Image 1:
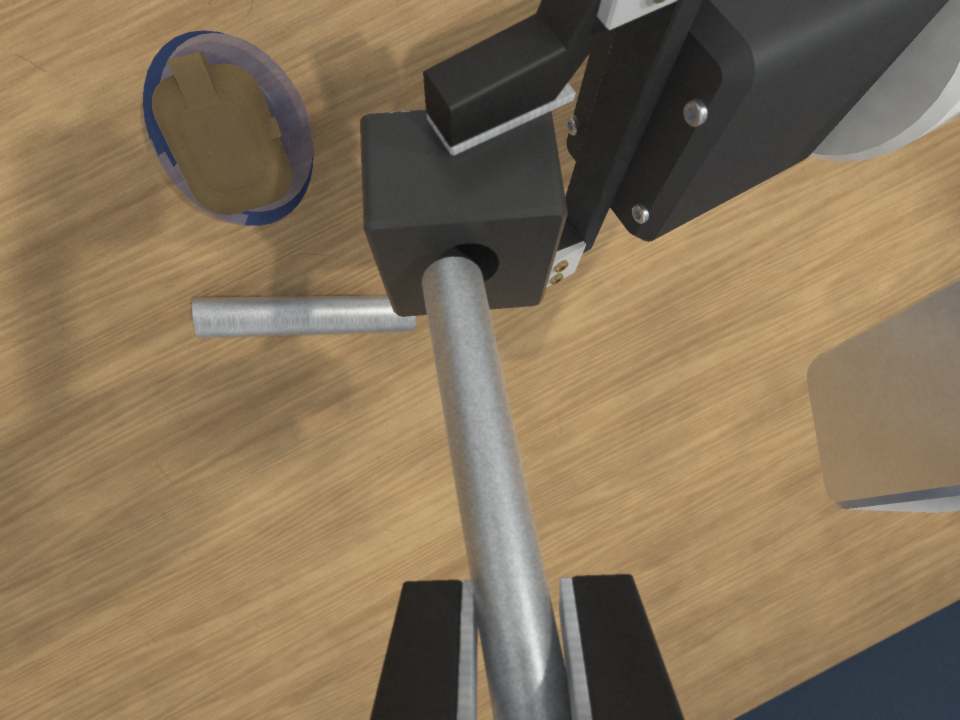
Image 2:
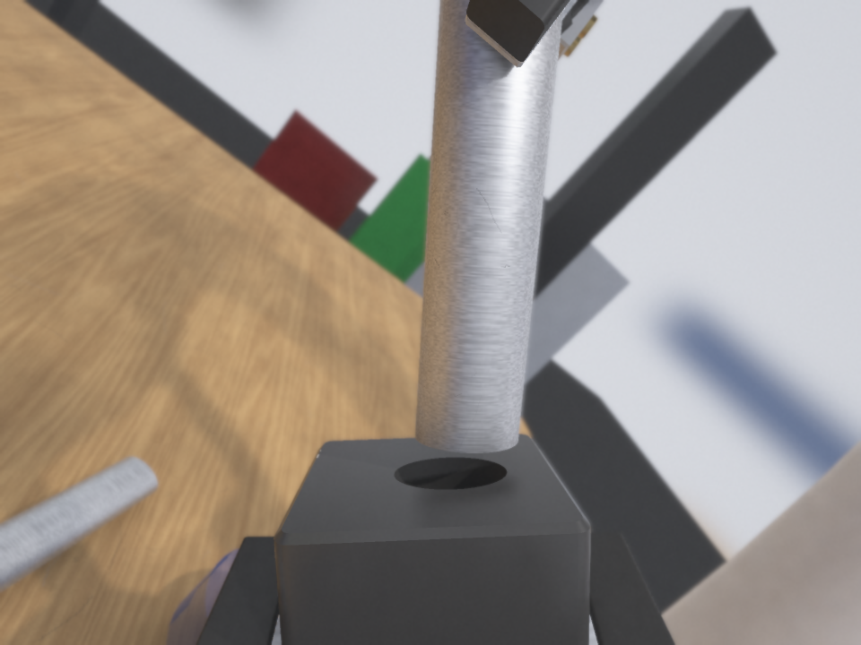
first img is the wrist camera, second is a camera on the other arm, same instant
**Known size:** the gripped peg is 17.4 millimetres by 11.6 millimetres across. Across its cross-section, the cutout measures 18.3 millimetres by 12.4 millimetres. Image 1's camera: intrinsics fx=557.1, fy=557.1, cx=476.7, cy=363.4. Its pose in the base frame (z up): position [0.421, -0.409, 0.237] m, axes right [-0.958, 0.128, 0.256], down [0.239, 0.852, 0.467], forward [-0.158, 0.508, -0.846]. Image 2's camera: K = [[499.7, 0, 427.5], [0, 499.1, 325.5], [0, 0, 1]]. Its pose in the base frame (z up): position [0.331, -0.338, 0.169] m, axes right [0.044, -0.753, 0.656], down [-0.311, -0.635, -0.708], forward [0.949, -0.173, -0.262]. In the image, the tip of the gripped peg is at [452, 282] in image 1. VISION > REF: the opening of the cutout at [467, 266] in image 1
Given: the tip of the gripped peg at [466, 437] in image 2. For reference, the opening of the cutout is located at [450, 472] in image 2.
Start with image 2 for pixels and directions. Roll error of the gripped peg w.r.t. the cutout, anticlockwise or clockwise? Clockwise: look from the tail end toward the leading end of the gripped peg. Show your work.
Across its leading end, its midline runs from [415, 436] to [516, 437]
Matched to the cutout, that would run from [415, 435] to [517, 439]
So it's rolled about 4° anticlockwise
Answer: anticlockwise
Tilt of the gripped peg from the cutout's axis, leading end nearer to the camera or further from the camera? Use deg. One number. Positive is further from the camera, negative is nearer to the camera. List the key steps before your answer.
If it were straight, the gripped peg would be seen about 70° from end-on
It's seen about 66° from end-on
Its tail end leans 70 - 66 = 4° nearer to the camera, so its leading end points further from the camera
Answer: 4
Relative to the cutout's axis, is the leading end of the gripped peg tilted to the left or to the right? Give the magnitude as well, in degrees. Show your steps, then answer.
Leading end at [466, 437]
50 mm back along its center line: [492, 120]
If it were straight, that would be at [460, 126]
The difference has a component of 30.2 px to the right
At about 6.68 px/mm, that's 30.2 / 6.68 = 4.5 mm
Its tail end leans asin(4.5 / 50) = 5° that way, so its leading end points to the left
Answer: left, 5°
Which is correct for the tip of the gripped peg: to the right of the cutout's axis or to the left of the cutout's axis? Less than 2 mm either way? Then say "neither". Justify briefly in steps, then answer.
Leading end at [466, 437], cutout at [450, 472]
Gap along the axis ≈ 4.6 mm
Pushed straight in, it lands at [467, 463]
Its miss has a component of 16.7 px to the right
Scale that way ≈ 6.07 px/mm
Offset = 16.7 / 6.07 = 2.8 mm
Answer: right
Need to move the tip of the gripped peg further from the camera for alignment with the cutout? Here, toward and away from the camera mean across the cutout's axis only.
no
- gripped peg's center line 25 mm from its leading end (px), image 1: [475, 405]
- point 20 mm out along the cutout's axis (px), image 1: [477, 362]
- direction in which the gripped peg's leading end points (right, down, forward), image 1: [-0.18, -0.91, 0.37]
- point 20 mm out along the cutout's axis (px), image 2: [447, 350]
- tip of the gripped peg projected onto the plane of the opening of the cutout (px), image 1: [450, 260]
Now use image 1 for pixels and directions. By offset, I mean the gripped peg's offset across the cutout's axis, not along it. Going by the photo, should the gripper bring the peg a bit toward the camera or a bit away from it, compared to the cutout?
A bit away from the camera, 3.1 mm.
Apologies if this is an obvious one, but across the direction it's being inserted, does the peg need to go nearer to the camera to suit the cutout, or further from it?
further
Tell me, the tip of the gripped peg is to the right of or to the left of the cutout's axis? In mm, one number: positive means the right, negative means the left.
-3.2
